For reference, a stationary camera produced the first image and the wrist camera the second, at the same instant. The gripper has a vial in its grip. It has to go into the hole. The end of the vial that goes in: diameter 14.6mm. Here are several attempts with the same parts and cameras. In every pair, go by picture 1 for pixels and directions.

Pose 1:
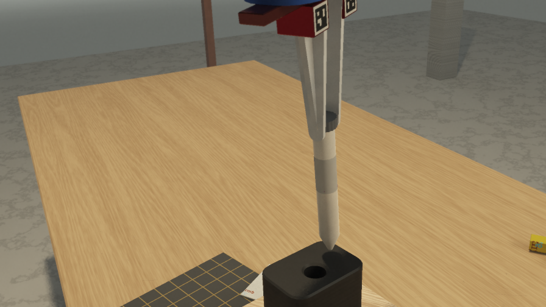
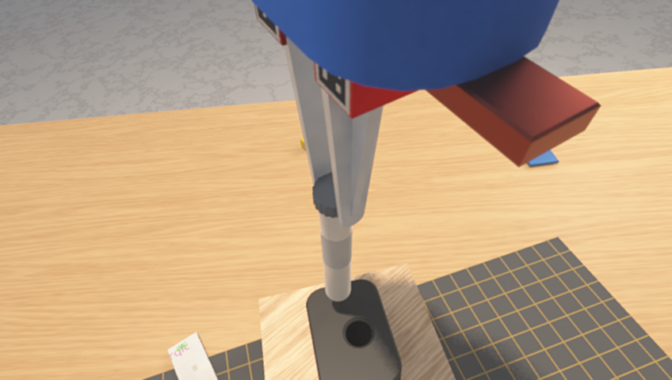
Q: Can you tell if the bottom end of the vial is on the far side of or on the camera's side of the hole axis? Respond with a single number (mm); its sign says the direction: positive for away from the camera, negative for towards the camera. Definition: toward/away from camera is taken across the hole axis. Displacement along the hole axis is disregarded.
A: 19.5

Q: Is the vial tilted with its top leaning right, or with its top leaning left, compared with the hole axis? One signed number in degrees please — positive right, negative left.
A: -3

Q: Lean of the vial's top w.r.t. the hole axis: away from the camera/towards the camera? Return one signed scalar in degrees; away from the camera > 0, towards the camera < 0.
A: -6
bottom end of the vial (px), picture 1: (330, 248)

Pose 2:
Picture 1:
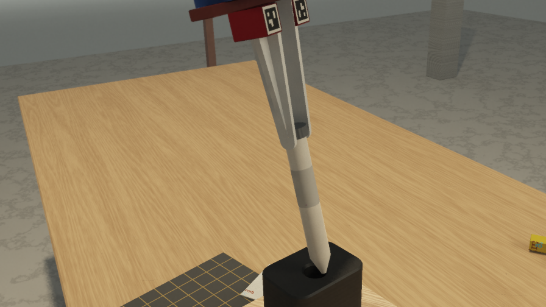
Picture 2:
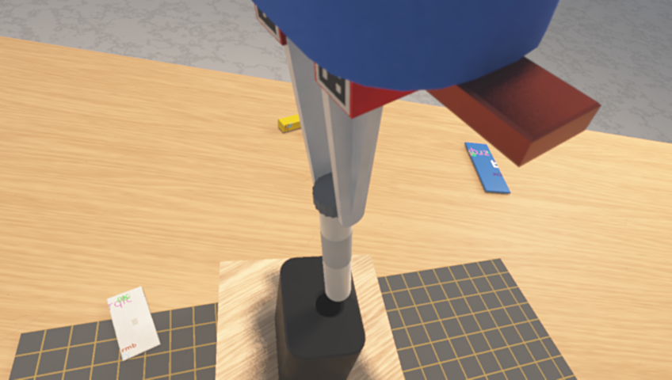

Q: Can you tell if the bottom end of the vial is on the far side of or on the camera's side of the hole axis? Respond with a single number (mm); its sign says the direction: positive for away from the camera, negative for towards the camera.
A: -2.8

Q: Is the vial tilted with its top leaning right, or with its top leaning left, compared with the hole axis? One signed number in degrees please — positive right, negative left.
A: -11

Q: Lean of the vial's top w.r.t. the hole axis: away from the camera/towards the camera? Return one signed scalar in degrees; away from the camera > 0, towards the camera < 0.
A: 6
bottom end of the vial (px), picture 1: (323, 272)
